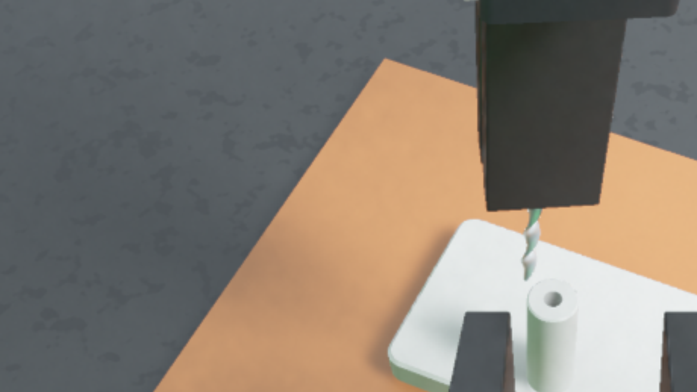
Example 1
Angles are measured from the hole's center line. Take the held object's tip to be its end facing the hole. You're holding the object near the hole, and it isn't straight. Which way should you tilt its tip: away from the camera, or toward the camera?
away
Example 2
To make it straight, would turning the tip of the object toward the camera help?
No
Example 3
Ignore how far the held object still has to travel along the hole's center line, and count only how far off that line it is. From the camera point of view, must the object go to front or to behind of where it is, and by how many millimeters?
To behind, 1 mm
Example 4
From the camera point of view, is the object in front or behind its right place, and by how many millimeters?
In front, 1 mm
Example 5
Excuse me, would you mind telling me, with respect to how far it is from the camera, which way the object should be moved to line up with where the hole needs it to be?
Farther from the camera
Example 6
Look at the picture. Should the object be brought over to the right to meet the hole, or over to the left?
right
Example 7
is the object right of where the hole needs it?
no
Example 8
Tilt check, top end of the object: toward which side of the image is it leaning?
Right
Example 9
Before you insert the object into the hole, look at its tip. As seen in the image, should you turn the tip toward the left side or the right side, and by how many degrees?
The right side, 3.4 degrees
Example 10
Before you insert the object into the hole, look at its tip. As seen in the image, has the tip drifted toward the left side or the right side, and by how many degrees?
The left side, 3.4 degrees
